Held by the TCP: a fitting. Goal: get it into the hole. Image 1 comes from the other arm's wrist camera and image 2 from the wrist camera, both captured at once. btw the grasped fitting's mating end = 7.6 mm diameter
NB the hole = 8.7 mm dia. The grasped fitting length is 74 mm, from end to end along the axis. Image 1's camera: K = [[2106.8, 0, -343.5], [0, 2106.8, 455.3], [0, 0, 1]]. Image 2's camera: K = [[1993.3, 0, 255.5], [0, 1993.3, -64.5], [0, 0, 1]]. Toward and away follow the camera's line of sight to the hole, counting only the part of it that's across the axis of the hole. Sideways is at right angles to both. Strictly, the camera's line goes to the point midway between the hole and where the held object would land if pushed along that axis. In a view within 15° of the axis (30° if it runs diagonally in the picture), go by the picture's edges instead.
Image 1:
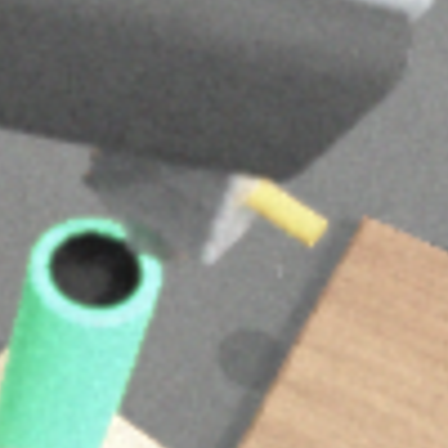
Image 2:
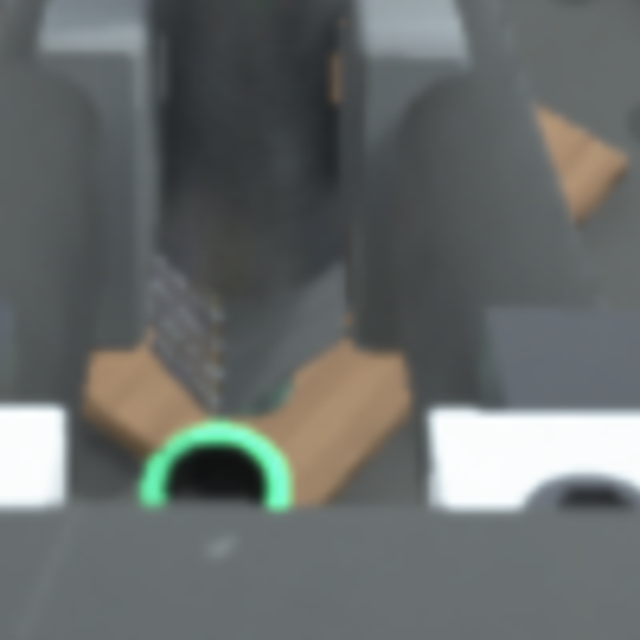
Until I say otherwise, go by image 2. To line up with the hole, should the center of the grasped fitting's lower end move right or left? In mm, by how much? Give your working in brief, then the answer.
Bottom at (247, 381), hole at (216, 486)
Gap along the axis ≈ 9.3 mm
Pushed straight in, it lands at (247, 444)
Its miss has a component of 30.8 px right
Scale that way ≈ 11.96 px/mm
Offset = 30.8 / 11.96 = 2.6 mm
Answer: left, 2.6 mm
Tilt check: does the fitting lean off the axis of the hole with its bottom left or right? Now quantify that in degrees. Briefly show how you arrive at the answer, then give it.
Bottom at (247, 381)
30 mm back along its center line: (250, 139)
If it were straight, that would be at (249, 138)
The difference has a component of 0.7 px right
At about 14.13 px/mm, that's 0.7 / 14.13 = 0.0 mm
Its rear end leans asin(0.0 / 30) = 0° that way
Answer: 0°
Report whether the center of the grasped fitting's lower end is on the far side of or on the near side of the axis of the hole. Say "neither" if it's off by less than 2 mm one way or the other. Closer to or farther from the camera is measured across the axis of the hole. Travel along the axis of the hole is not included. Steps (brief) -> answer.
Image 2: bottom at (247, 381), hole at (216, 486)
Image 1: bottom at (162, 228), hole at (95, 269)
Let g be the gap along the axis, d the offset away from image 2's camera, and s the offset to the right in image 2
s ≈ 2.6 mm
In image 2 it looks 8.1 mm out along the axis: 0.52 g + 0.86 d - 0.01 s = 8.1
In image 1 it looks 4.6 mm across the axis (right is positive): 0.89 d + 0.47 s = 4.6
Solving: g = 9.3 mm, d = 3.8 mm
Answer: far side
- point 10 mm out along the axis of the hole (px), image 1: (113, 207)
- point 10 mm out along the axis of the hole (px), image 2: (215, 418)
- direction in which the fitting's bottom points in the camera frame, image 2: [-0.01, 0.72, 0.69]
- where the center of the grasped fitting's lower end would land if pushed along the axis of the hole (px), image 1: (143, 286)
